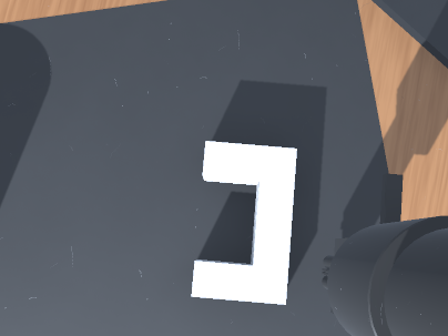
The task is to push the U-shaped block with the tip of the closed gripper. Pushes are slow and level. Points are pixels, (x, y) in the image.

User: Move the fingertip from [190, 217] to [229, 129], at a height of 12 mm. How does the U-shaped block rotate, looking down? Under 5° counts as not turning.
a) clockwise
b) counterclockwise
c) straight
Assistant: a
